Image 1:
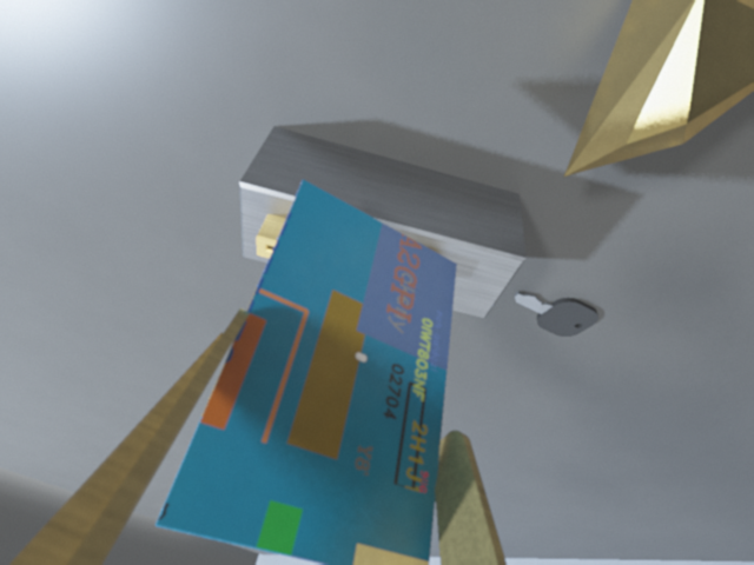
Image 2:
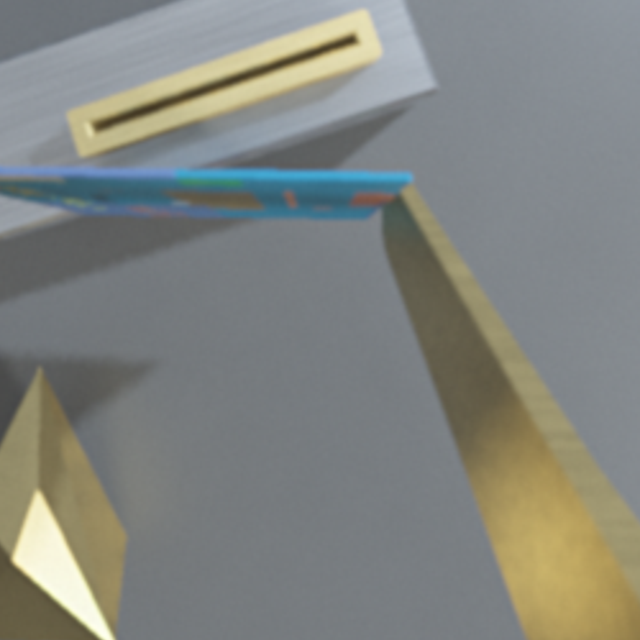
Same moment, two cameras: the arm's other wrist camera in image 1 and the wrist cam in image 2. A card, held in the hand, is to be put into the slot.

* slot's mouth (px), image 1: x=347, y=268
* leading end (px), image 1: x=384, y=224
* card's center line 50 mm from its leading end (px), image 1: x=348, y=378
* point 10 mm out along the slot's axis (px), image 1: x=341, y=290
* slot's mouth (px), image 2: x=221, y=83
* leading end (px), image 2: x=222, y=215
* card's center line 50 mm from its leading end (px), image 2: x=189, y=197
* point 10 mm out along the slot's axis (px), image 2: x=217, y=78
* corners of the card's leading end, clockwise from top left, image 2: x=92, y=210, x=358, y=215, x=358, y=220, x=92, y=214
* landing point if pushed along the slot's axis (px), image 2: x=222, y=215
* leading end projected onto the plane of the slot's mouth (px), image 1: x=385, y=222
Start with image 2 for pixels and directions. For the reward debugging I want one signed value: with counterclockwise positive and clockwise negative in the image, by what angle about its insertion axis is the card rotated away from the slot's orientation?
-19°
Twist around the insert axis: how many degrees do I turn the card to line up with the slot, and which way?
19°, counterclockwise
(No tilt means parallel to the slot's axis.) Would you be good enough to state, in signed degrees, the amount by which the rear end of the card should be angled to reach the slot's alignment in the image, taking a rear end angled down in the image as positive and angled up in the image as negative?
+5°
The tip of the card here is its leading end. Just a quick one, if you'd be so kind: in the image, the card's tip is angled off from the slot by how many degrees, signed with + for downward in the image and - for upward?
+5°
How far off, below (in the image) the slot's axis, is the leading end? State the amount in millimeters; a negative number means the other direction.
25.5
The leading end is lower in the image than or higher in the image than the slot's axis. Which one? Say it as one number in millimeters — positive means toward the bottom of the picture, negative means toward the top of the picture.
25.5
